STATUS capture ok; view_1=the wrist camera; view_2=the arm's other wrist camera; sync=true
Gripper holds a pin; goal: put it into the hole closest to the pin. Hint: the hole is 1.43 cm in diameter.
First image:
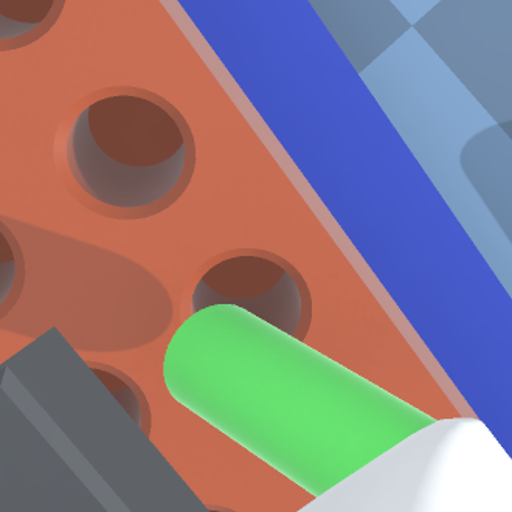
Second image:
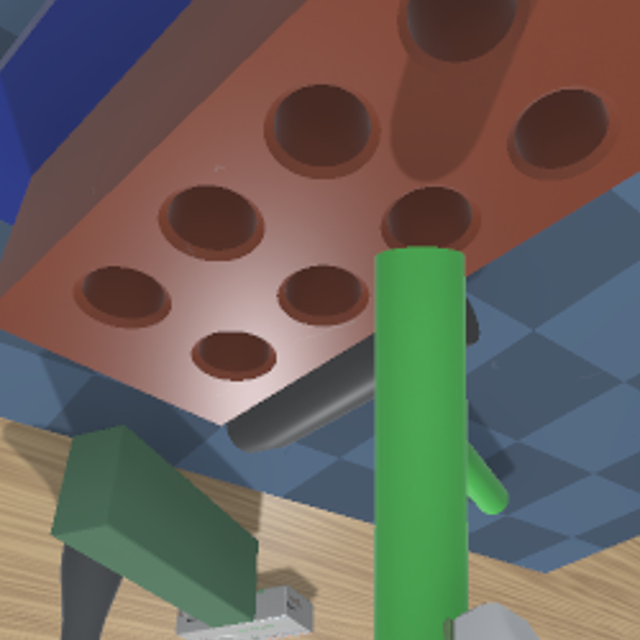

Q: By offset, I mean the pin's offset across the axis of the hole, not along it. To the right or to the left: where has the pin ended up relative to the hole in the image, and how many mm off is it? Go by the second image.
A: To the left, 2 mm
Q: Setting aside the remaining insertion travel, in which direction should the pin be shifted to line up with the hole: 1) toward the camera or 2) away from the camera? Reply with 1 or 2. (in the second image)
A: 2
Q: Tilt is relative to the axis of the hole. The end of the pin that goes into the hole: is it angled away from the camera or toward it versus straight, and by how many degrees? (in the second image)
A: Toward the camera, 32°
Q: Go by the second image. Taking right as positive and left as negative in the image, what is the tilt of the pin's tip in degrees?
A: 8°
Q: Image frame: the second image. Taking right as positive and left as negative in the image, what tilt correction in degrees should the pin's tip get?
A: -8°
